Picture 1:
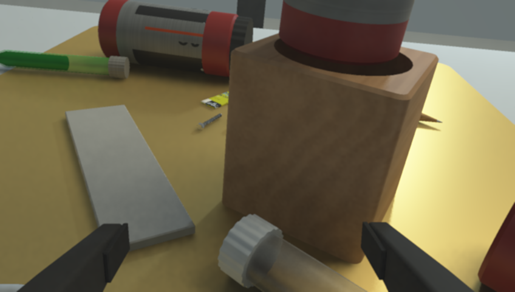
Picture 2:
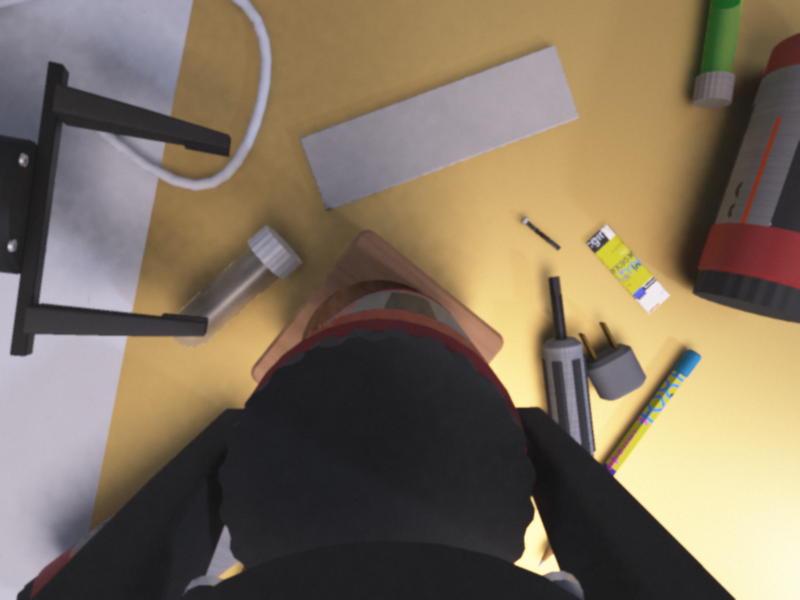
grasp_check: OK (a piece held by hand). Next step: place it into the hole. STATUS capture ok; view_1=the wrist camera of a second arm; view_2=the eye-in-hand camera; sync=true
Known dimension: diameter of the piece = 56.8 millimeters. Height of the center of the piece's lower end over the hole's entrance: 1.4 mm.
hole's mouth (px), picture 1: [342, 52]
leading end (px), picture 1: [337, 44]
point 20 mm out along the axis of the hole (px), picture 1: [351, 7]
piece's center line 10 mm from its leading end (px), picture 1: [341, 23]
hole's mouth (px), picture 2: [378, 358]
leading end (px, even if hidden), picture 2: [395, 358]
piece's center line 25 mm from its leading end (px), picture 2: [394, 370]
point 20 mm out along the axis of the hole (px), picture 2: [377, 367]
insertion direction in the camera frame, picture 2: [-0.03, -0.07, 1.00]
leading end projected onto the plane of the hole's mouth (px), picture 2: [395, 357]
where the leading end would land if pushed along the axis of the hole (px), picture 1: [336, 47]
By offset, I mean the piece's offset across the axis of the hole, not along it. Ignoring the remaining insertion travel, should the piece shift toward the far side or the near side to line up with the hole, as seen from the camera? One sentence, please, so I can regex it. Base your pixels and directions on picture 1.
It should shift toward the near side.
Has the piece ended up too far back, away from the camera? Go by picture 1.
Yes
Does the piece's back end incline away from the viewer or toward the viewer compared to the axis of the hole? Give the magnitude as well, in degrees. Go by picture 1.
2 degrees toward
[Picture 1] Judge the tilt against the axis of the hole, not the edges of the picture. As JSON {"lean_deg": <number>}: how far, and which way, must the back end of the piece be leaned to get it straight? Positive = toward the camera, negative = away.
{"lean_deg": -2}
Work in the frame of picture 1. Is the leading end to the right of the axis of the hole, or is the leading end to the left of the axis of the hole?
left
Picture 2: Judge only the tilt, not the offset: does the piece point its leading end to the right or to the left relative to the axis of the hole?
right
